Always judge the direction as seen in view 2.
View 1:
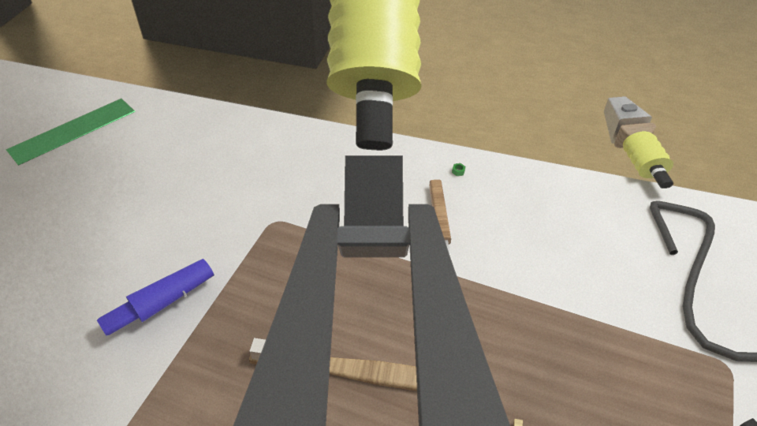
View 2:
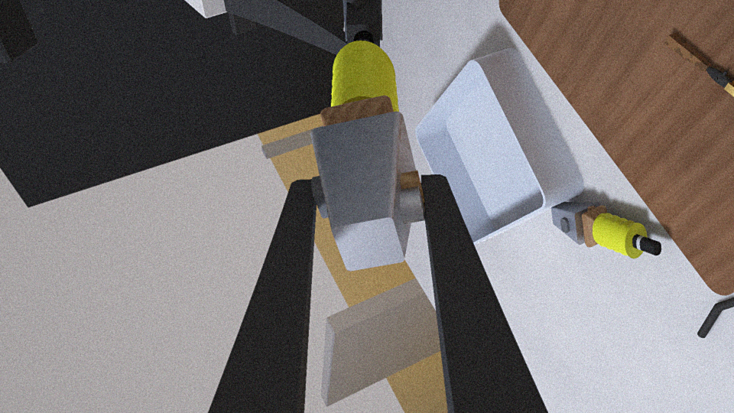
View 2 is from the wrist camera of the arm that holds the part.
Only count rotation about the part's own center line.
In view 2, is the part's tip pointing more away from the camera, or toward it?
Away

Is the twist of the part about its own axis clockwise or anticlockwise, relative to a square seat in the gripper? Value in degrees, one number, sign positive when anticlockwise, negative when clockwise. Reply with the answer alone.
11
